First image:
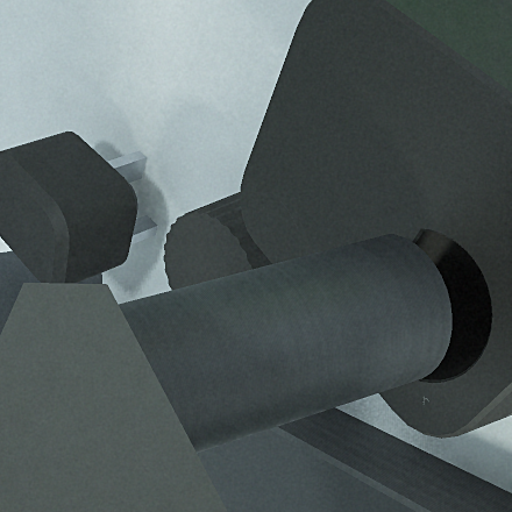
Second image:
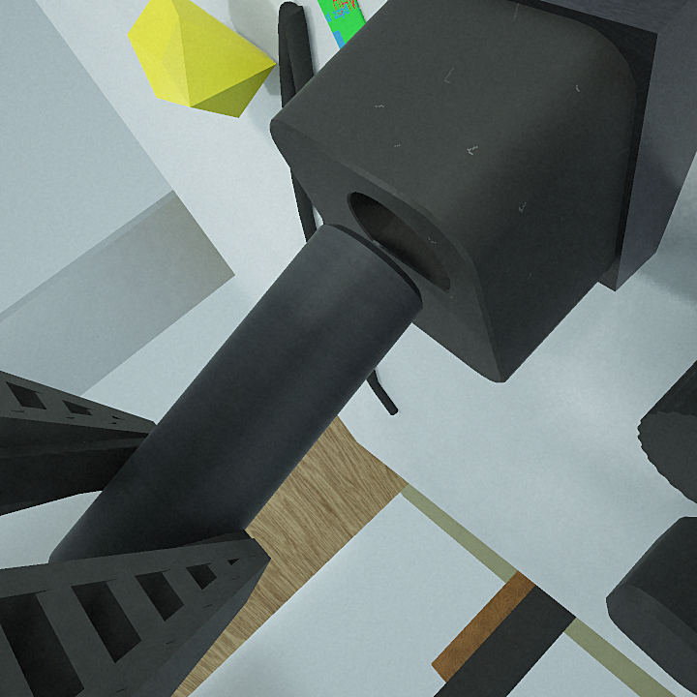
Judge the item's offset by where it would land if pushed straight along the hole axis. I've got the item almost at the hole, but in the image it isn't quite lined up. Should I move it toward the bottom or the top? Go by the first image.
bottom

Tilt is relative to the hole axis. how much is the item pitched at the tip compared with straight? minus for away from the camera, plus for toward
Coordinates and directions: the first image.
+4°

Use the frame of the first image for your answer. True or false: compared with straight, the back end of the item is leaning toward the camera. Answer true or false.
false
